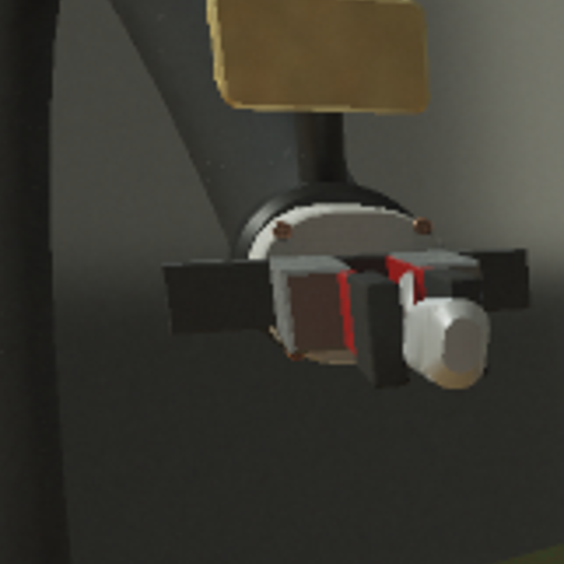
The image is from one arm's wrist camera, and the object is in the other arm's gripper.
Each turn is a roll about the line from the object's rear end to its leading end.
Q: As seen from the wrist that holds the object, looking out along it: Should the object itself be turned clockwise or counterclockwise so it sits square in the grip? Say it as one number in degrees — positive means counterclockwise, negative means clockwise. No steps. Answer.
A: -13

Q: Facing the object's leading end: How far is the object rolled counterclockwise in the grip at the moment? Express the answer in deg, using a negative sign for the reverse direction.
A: -13
